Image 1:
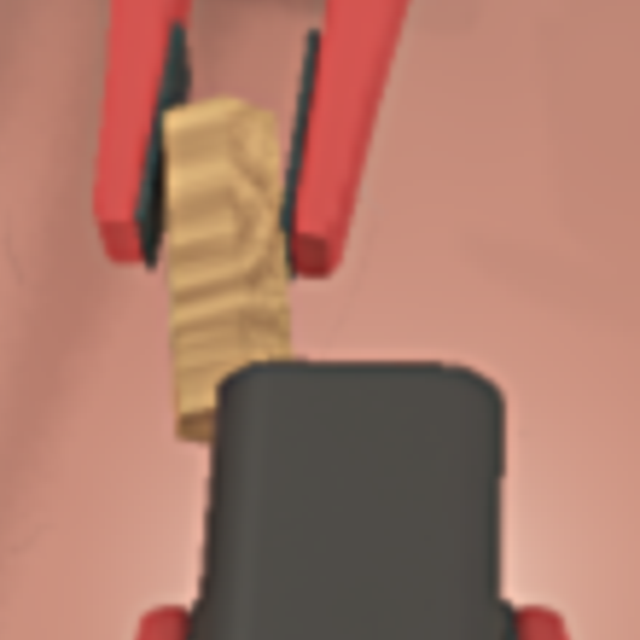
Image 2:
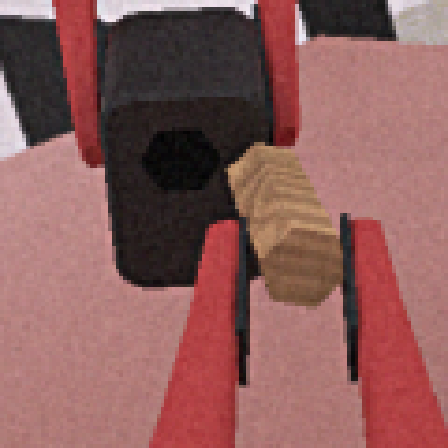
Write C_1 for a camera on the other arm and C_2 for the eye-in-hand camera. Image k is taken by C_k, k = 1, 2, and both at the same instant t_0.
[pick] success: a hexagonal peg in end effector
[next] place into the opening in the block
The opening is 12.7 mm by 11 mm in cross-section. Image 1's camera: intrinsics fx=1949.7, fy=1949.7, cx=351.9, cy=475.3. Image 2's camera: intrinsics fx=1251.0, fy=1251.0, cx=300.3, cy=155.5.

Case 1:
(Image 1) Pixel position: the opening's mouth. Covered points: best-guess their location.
(371, 423)
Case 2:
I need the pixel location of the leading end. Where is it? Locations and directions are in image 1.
(235, 425)
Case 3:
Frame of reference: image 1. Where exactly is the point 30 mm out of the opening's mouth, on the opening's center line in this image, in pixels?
(382, 156)
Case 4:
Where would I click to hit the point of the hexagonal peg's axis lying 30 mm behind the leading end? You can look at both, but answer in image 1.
(218, 137)
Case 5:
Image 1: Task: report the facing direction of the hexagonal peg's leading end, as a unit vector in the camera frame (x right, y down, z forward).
[0.08, 0.94, -0.34]
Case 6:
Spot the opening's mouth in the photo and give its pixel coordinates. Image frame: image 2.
(180, 160)
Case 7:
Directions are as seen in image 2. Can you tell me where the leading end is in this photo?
(265, 178)
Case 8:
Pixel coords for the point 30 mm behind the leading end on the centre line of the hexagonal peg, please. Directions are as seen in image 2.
(303, 265)
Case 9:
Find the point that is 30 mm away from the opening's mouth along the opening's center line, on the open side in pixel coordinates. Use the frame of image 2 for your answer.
(180, 279)
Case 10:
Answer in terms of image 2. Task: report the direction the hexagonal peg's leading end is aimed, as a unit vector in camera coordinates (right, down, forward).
[-0.19, -0.36, 0.91]
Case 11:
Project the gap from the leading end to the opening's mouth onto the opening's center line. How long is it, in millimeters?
1 mm
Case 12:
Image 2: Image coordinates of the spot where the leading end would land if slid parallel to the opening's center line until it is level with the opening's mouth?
(264, 174)
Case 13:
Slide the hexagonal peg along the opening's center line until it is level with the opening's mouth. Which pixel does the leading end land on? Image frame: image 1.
(234, 438)
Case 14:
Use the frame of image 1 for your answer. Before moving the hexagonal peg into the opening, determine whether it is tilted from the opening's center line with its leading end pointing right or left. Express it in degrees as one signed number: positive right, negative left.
+7
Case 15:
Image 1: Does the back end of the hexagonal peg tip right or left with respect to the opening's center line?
left
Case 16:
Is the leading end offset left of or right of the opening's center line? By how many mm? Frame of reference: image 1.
left, 12 mm
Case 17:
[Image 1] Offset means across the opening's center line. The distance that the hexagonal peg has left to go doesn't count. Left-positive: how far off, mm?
12 mm
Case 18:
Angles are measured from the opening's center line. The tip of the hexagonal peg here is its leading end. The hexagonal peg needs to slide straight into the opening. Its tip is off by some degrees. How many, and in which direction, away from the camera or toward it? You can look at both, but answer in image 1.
9 degrees, away from the camera.
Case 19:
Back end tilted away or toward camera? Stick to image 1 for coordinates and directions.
toward
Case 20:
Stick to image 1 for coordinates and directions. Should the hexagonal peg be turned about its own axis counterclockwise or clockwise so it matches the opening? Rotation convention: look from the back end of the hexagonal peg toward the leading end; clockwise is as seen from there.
counterclockwise
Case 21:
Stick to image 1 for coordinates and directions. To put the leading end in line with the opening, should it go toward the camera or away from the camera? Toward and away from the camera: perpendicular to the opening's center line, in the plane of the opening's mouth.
toward
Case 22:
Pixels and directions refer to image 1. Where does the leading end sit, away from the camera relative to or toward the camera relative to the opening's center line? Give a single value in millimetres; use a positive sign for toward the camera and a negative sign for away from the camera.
-4
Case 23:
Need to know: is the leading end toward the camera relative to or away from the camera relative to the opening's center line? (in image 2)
away
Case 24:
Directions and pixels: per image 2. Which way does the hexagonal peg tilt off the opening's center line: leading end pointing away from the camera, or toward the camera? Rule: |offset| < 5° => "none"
away
